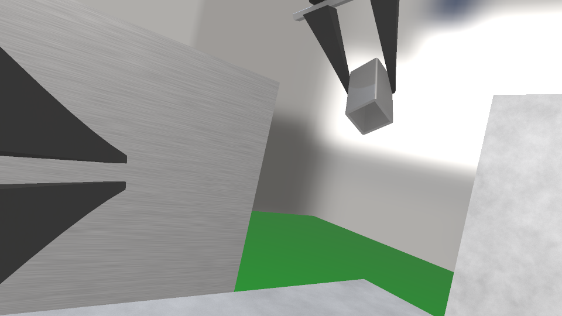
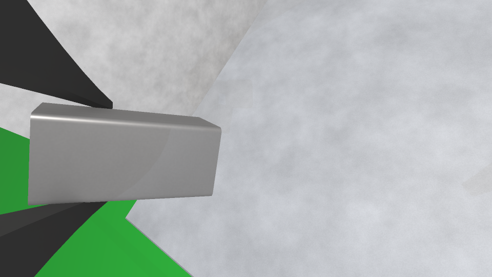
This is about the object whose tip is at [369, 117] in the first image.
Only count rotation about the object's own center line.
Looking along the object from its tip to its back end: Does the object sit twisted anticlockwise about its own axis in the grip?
Yes
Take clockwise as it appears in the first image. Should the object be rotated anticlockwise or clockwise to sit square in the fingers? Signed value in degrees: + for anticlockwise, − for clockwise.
-15
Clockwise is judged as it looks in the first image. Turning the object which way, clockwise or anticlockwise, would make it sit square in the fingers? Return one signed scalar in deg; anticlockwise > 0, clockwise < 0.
-15
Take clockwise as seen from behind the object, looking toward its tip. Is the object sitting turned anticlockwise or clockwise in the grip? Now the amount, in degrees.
15 degrees clockwise
